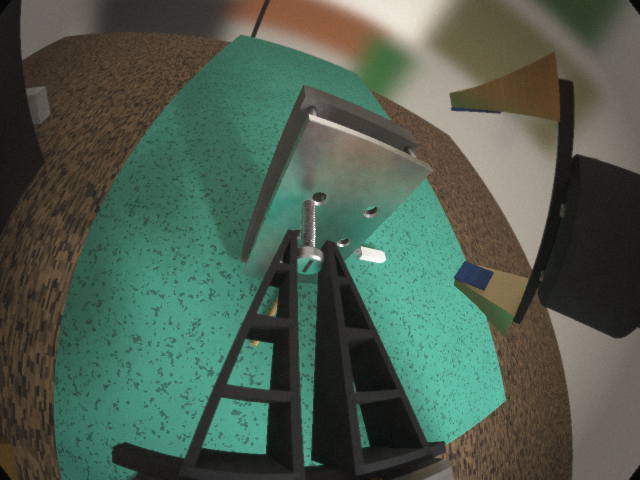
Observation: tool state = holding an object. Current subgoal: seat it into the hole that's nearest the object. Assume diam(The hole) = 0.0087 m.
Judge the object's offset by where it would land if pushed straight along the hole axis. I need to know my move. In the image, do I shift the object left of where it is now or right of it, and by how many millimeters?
Right of it, 6.7 mm
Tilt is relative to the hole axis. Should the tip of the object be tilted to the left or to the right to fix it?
The tip should be tilted to the left.
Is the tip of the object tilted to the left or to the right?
The tip is tilted to the right.
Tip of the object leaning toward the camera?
No
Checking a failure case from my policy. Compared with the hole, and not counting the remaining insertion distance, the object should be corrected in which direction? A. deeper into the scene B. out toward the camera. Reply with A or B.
A
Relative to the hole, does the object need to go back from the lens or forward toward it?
Back from the lens, 4.1 mm.
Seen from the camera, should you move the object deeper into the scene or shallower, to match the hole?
Deeper
